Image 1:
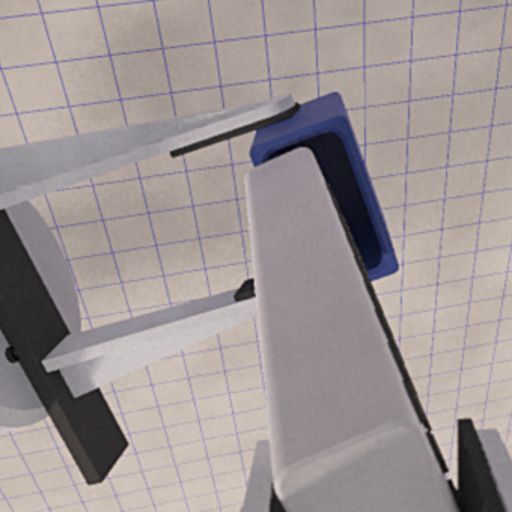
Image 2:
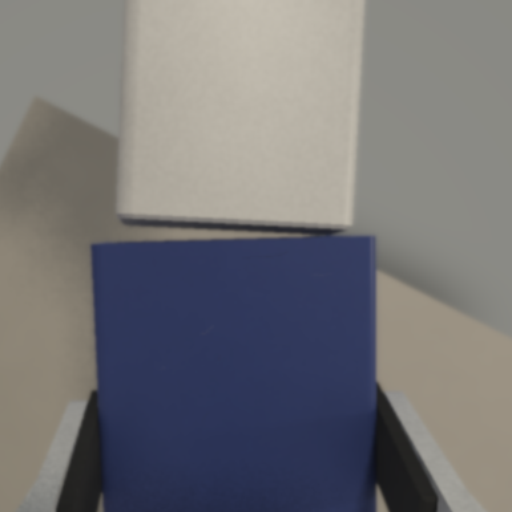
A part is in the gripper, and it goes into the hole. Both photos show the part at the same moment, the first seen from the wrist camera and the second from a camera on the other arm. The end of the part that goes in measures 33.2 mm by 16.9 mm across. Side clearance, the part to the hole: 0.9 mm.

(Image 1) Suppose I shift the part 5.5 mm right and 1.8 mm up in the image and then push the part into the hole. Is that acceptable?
Not yet. Tilt the part's tail end 5° left and 3° up in the image, pivoting on its tip. Twist it 3° clockwise, as seen from its tail end. Then make that move, and push it straight in.

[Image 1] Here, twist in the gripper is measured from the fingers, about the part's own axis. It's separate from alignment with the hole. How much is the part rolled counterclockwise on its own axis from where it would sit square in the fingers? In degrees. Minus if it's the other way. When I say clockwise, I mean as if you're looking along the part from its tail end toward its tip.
21

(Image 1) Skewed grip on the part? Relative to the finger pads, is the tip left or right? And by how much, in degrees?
6° left
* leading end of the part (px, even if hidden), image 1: (303, 221)
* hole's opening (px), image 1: (326, 212)
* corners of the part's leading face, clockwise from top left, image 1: (244, 174), (306, 146), (359, 266), (301, 291)
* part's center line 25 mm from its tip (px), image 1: (313, 256)
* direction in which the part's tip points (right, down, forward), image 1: [-0.16, -0.43, 0.89]
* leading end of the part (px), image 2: (231, 227)
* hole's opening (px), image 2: (230, 239)
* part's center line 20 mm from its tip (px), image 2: (237, 89)
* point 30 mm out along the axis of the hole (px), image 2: (225, 37)
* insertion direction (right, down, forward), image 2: [0.03, 0.99, 0.12]
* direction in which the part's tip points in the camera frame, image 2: [-0.05, 1.00, 0.06]
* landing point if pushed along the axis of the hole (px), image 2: (231, 239)
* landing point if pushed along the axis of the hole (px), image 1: (303, 219)

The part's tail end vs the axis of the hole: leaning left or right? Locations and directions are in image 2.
right

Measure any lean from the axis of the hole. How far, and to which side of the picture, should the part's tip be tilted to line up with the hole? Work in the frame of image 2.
4° to the right
